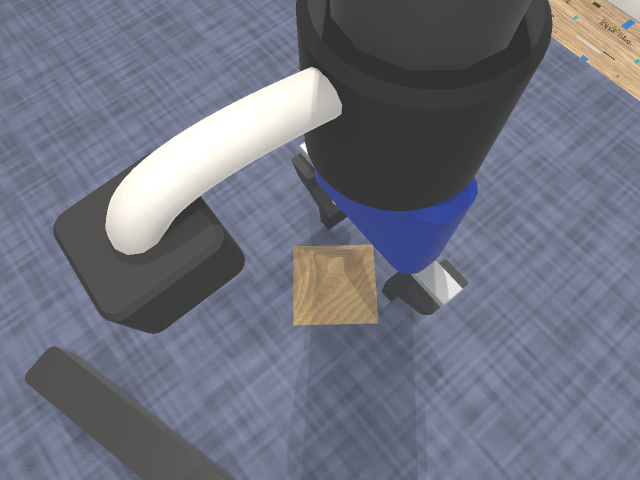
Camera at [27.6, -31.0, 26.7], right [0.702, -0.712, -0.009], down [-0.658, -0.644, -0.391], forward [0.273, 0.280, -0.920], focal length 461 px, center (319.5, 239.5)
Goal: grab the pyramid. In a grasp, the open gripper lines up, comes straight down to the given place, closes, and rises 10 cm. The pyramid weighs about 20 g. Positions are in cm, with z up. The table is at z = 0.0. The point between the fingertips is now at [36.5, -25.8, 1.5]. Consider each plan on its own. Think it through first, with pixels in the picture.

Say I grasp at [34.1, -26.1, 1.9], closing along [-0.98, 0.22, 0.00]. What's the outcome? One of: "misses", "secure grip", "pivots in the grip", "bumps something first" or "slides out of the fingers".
Open fingertips: [307, 301] and [377, 257]
Their height above the table: 1.9 cm
Way in: clear.
The fingers overlap it by 1.4 cm from their tips.
They meet a corner or a slope.
That's too steep for friction to hold.
Answer: slides out of the fingers

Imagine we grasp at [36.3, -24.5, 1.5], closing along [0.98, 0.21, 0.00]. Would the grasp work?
Open fingertips: [327, 271] and [369, 208]
Their height above the table: 1.5 cm
Way in: a finger hits the pyramid at [342, 270].
Answer: No

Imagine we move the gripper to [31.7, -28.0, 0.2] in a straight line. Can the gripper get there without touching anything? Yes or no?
Path of the gripper's tip: [366, 250] to [337, 339]
Height above the table: 1.5 cm to 0.2 cm
After 1.3 cm, a finger hits the pyramid at [321, 250].
Answer: No
